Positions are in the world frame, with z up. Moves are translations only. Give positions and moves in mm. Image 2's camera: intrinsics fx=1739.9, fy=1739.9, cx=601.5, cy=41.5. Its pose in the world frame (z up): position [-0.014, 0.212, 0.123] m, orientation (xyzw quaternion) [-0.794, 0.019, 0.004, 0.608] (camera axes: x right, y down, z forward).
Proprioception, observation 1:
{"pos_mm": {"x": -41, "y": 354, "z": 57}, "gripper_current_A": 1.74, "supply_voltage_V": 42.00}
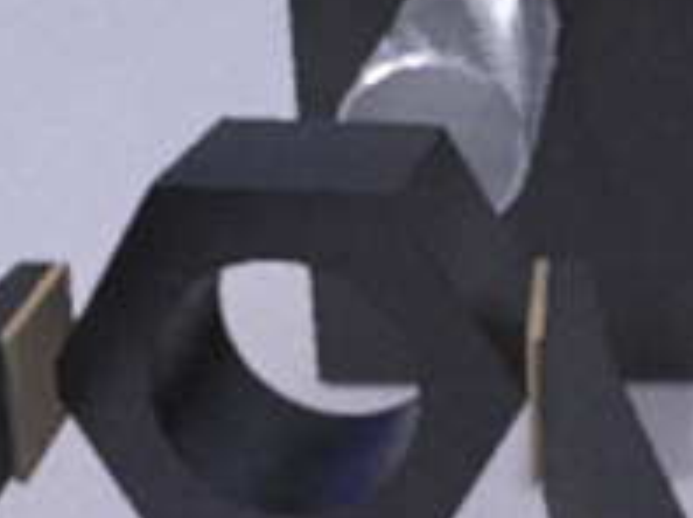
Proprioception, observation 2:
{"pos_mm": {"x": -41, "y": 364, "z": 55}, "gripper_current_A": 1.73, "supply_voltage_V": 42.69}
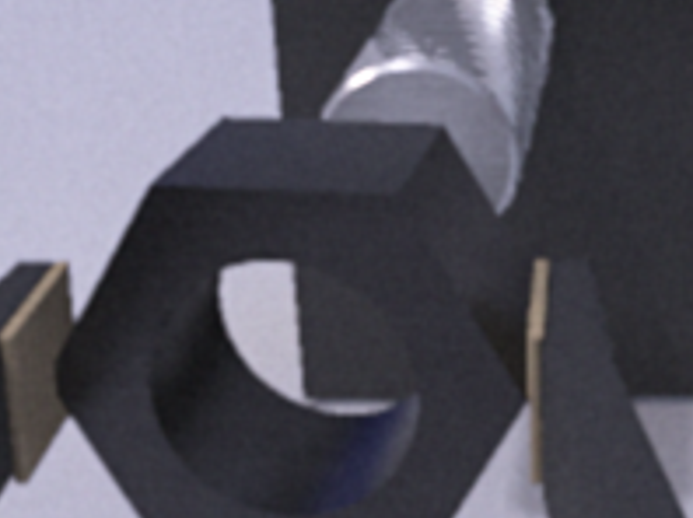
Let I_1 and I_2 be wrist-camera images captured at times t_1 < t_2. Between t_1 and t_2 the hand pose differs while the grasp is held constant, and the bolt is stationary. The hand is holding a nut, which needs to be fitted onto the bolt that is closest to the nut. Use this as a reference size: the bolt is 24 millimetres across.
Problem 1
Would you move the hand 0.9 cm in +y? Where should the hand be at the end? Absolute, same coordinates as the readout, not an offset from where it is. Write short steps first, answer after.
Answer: Now at {"x": -41, "y": 364, "z": 55}
Move by {"x": 0, "y": 9, "z": 0}
x: -41 + 0 = -41
y: 364 + 9 = 373
z: 55 + 0 = 55
Answer: {"x": -41, "y": 373, "z": 55}
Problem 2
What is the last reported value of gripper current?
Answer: 1.73 A
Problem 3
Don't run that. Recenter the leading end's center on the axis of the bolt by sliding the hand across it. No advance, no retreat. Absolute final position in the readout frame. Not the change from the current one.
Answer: {"x": -37, "y": 364, "z": 62}
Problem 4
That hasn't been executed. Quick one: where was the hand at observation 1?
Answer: {"x": -41, "y": 354, "z": 57}
